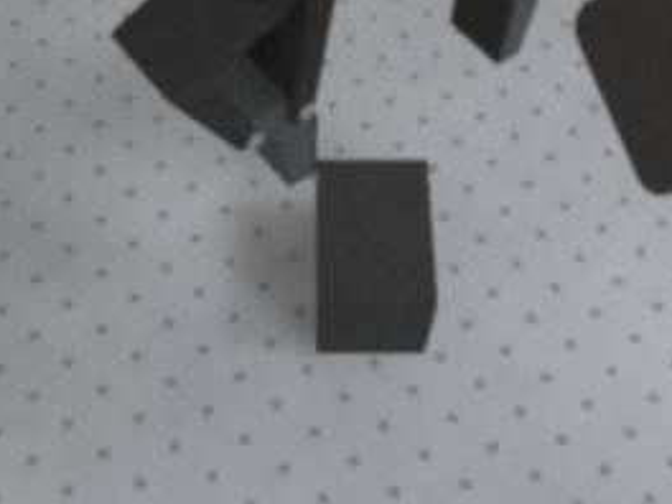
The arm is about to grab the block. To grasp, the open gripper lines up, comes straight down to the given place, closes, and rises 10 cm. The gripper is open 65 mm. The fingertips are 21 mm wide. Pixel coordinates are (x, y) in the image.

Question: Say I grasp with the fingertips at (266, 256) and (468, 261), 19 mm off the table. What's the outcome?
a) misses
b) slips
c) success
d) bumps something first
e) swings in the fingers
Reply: c
